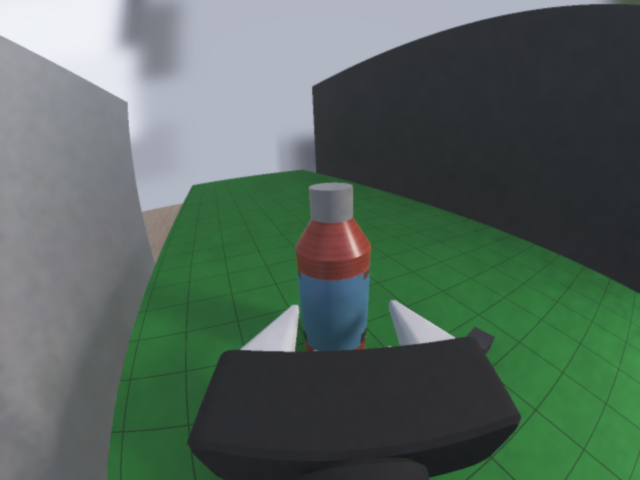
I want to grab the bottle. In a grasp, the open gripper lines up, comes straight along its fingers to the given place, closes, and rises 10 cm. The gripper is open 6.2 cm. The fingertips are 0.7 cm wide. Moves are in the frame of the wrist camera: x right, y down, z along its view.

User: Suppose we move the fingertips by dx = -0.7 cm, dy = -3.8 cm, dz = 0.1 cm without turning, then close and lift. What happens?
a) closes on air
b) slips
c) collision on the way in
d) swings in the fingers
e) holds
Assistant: e

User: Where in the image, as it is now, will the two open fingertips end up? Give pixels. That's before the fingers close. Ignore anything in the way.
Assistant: (287, 253) and (379, 249)
